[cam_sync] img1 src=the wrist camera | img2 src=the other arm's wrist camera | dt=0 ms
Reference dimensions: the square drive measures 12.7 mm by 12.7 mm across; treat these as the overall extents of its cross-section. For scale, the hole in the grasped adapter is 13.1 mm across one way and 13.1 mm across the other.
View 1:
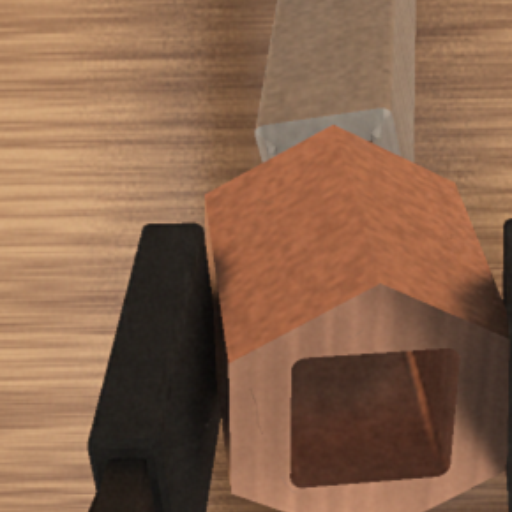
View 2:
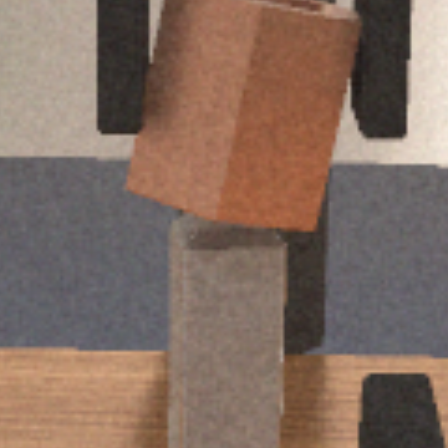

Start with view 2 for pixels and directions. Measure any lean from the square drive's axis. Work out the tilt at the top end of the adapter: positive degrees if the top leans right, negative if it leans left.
+11°
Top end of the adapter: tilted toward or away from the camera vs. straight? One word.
away
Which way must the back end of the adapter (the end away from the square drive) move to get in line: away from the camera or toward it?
Toward it
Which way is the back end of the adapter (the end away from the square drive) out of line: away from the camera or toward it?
Away from the camera
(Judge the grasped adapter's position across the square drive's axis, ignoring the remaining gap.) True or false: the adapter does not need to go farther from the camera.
False
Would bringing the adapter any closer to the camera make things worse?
Yes
